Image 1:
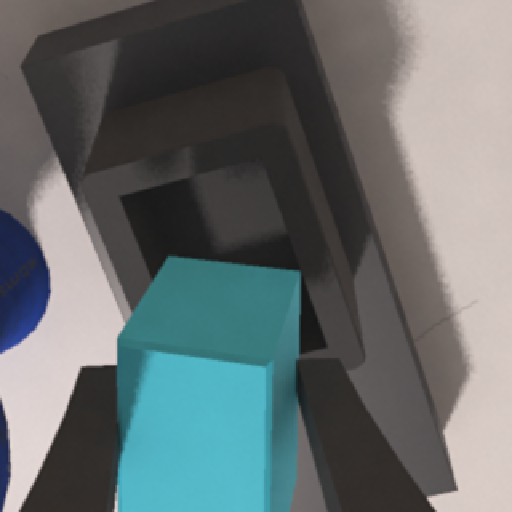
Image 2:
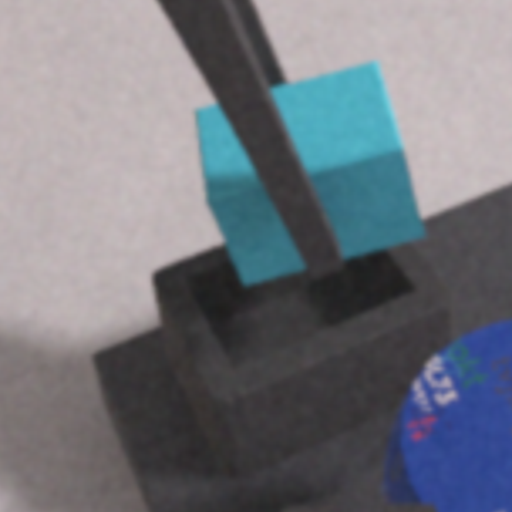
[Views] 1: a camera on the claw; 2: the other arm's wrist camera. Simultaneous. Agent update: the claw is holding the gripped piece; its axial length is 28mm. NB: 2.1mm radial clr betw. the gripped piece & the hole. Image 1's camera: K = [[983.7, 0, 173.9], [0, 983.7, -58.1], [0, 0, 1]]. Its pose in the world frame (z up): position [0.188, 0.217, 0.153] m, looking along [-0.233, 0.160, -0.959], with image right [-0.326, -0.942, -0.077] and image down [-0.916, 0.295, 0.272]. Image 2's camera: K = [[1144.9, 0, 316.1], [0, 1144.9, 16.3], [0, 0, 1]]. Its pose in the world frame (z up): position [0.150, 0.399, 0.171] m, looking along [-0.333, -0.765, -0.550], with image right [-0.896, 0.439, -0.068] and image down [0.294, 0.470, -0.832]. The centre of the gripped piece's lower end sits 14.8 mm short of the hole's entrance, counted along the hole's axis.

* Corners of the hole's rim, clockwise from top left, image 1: [118, 196], [261, 157], [328, 347], [191, 380]
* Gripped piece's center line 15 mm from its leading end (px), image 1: [212, 418]
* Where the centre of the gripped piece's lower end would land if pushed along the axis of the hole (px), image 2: [330, 272]
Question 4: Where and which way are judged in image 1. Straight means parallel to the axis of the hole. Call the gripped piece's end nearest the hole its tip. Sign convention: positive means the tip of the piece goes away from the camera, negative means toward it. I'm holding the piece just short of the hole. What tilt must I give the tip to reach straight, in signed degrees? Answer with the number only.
-9
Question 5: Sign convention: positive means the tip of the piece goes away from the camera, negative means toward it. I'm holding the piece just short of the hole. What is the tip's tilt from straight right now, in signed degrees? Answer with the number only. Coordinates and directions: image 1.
9
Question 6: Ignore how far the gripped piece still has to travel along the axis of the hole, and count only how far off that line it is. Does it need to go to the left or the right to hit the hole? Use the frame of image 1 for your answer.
left
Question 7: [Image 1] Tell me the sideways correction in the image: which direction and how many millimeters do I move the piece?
Left, 2.0 mm
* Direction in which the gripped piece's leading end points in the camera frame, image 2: [0.20, 0.69, 0.70]
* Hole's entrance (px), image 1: [225, 273]
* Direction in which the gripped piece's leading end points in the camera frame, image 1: [0.26, -0.11, 0.96]
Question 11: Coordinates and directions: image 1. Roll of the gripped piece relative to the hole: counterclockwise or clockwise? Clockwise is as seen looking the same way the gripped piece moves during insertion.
Clockwise
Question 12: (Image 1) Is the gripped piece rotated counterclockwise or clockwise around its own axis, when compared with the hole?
Clockwise
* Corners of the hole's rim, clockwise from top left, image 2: [183, 278], [356, 210], [417, 289], [232, 369]
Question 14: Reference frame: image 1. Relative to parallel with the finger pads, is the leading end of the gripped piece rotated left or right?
Right
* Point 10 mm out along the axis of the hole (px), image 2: [294, 247]
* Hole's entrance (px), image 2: [298, 284]
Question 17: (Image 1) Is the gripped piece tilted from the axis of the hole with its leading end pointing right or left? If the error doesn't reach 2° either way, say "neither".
Right
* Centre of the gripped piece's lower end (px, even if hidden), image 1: [233, 364]
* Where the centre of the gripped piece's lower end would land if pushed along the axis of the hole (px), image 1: [235, 305]
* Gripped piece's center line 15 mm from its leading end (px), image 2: [309, 169]
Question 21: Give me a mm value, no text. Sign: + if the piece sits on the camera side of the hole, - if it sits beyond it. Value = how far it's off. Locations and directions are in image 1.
-6.4
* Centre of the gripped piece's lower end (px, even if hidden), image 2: [325, 217]
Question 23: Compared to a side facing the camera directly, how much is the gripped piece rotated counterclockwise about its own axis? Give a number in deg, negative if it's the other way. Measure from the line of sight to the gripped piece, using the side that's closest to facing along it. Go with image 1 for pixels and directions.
19
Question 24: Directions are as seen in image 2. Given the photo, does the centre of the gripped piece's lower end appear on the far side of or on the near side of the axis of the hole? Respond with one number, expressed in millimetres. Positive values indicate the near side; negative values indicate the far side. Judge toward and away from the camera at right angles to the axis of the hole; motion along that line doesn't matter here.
-2.2
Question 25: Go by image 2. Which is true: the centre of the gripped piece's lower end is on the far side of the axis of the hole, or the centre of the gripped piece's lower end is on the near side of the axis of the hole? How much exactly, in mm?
2.2 mm to the far side
